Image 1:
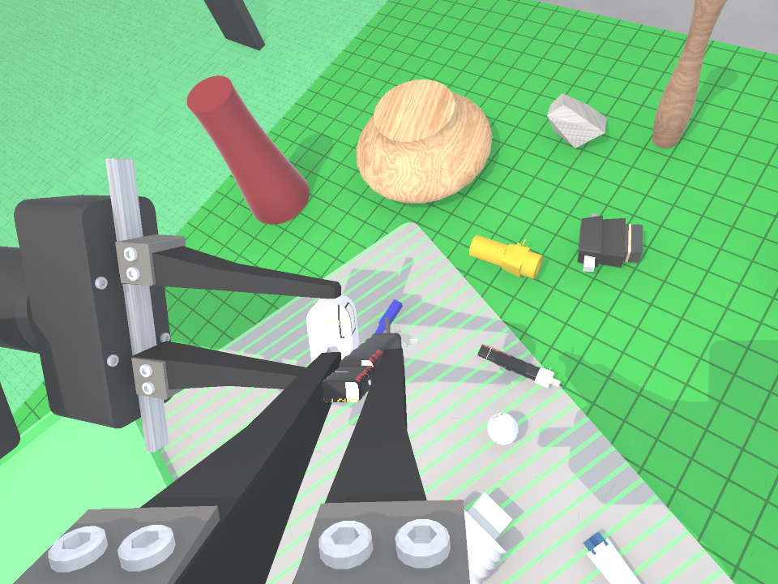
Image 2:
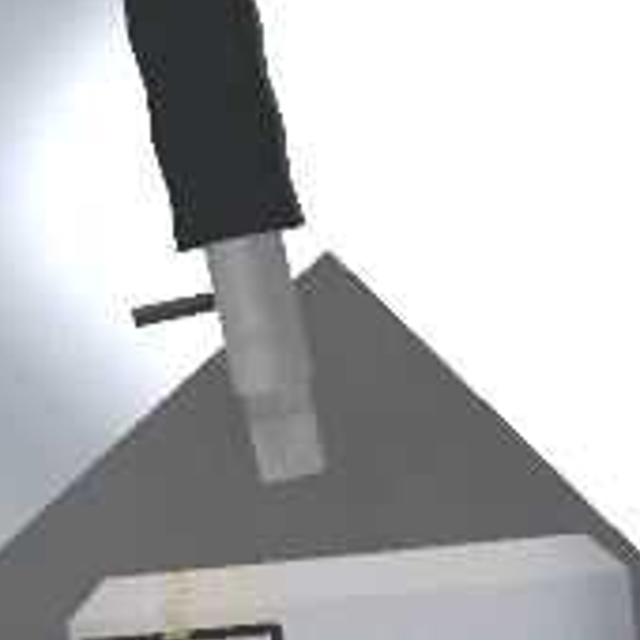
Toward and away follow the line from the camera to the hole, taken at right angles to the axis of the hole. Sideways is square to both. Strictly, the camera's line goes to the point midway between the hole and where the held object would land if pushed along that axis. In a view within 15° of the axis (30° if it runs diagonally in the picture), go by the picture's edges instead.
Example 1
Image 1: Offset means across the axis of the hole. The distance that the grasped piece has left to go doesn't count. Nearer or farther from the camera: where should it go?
farther

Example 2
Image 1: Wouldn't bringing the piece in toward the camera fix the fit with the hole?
No

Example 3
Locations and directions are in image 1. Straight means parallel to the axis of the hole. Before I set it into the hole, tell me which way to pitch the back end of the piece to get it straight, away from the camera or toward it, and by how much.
Away from the camera by 3°

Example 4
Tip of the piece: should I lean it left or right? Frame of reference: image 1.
Left.

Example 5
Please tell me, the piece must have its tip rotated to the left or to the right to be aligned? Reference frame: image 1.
To the left.

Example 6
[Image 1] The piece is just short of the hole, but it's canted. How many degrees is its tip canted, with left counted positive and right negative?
-10°

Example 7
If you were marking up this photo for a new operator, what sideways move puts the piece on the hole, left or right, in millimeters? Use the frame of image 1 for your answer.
Left, 18.5 mm

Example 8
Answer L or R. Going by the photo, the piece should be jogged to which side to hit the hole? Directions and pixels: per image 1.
L

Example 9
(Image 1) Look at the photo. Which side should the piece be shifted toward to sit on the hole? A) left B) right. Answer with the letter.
A
